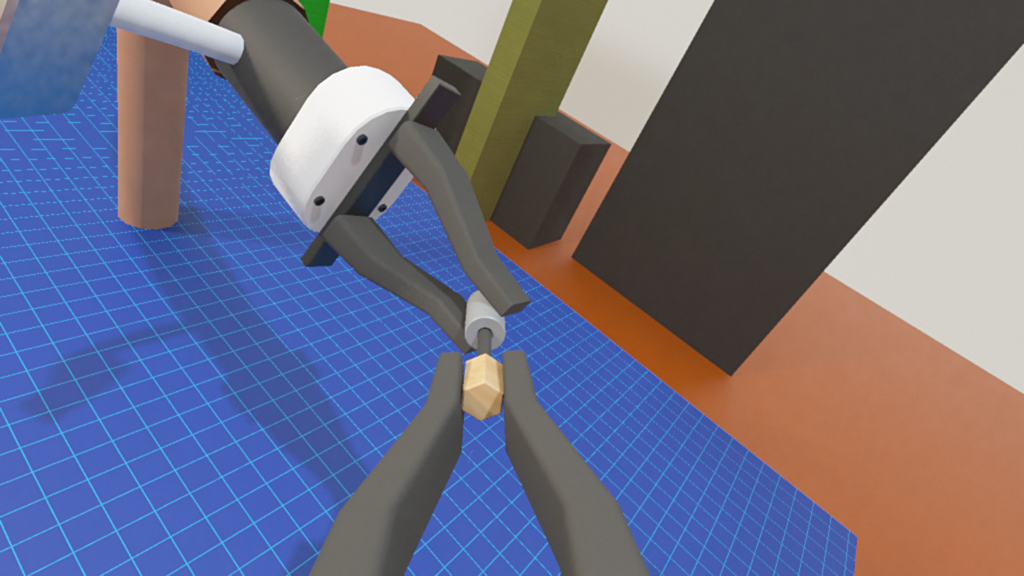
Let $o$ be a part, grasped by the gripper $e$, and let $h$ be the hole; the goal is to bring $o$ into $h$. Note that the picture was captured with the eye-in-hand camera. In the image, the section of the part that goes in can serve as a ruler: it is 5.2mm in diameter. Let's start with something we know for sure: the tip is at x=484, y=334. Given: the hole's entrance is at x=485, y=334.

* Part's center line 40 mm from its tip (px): x=483, y=388
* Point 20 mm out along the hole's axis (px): x=484, y=364
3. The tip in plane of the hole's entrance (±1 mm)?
Yes
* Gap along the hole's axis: 0.5 mm
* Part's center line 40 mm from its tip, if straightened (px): x=483, y=401
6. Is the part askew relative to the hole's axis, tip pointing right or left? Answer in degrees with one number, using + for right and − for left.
1
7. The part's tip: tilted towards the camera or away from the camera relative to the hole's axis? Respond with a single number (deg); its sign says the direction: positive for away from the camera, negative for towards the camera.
7
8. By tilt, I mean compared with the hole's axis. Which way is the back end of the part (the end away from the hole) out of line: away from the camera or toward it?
Toward it
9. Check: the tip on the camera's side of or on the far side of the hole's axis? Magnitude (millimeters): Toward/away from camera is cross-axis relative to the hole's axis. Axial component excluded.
Camera's side, 0.1 mm
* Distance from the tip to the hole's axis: 0.2 mm
